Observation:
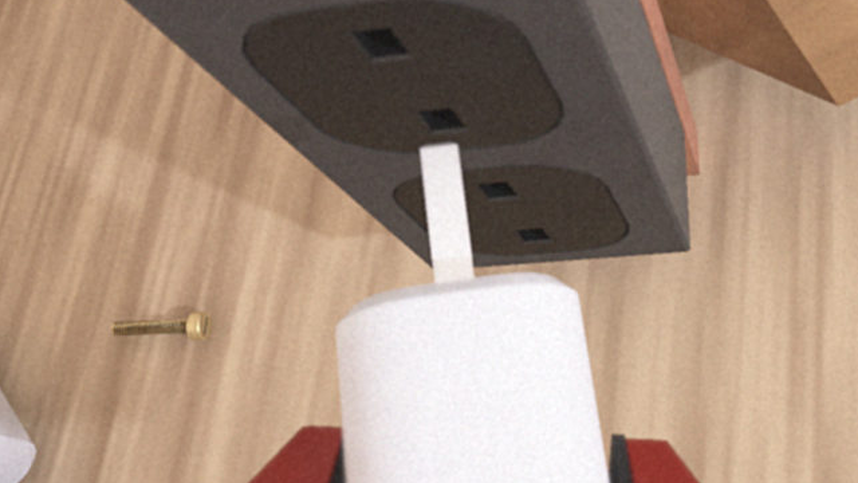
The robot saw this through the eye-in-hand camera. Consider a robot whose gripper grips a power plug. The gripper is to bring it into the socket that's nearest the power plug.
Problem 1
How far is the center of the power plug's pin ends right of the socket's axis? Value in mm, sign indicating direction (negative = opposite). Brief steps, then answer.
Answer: Leading end at (441, 188), socket at (412, 86)
Gap along the axis ≈ 13.1 mm
Pushed straight in, it lands at (446, 91)
Its miss has a component of 33.7 px right
Scale that way ≈ 8.05 px/mm
Offset = 33.7 / 8.05 = 4.2 mm
Answer: 4.2
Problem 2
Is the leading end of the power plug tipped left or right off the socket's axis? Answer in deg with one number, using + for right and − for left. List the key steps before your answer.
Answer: Leading end at (441, 188)
30 mm back along its center line: (471, 442)
If it were straight, that would be at (429, 445)
The difference has a component of 41.5 px right
At about 9.15 px/mm, that's 41.5 / 9.15 = 4.5 mm
Its tail end leans asin(4.5 / 30) = 9° that way, so its leading end points left
Answer: -9
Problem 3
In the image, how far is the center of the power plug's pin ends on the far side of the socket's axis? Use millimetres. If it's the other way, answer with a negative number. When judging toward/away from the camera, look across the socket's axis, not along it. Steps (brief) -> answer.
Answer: Leading end at (441, 188), socket at (412, 86)
Gap along the axis ≈ 13.1 mm
Pushed straight in, it lands at (446, 91)
Its miss has a component of 3.1 px away from the camera
Scale that way ≈ 3.48 px/mm
Offset = 3.1 / 3.48 = 0.9 mm
Answer: 0.9
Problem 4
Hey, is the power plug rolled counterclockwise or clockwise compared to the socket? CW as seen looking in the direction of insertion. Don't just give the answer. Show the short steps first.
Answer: Across its leading end, its midline runs from (425, 190) to (458, 186)
Matched to the socket, that would run from (426, 192) to (457, 185)
So it's rolled about 17° clockwise
Answer: clockwise
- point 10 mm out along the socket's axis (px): (408, 160)
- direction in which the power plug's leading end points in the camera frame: [-0.16, -0.90, 0.41]
